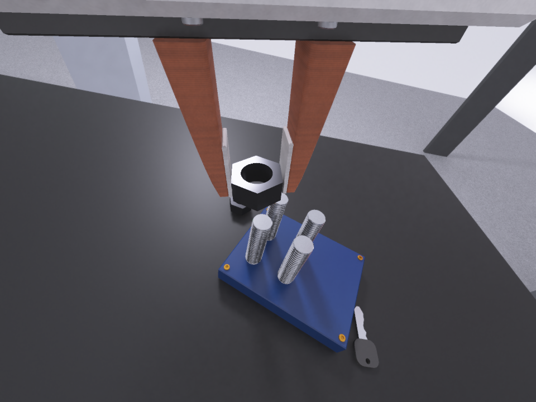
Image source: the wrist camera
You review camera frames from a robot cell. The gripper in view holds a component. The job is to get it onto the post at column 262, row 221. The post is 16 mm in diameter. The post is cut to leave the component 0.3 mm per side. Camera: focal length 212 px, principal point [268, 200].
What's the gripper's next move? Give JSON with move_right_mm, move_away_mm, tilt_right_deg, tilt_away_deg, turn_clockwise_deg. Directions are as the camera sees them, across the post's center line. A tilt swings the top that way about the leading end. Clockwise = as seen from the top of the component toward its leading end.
{"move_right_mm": 8.1, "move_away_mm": 14.3, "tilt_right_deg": 8, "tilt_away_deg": 2, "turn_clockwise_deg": 0}
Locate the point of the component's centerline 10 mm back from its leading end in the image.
[256, 178]
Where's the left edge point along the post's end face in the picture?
[253, 219]
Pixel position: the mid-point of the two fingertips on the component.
[256, 185]
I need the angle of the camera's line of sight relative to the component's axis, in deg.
45°
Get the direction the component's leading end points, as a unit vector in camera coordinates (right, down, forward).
[-0.04, 0.67, 0.74]
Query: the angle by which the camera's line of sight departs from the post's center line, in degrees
38°
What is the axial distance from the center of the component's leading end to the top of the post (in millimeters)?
45 mm
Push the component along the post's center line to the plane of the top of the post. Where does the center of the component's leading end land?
[248, 234]
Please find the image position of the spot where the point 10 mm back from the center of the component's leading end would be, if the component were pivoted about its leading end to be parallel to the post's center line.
[259, 178]
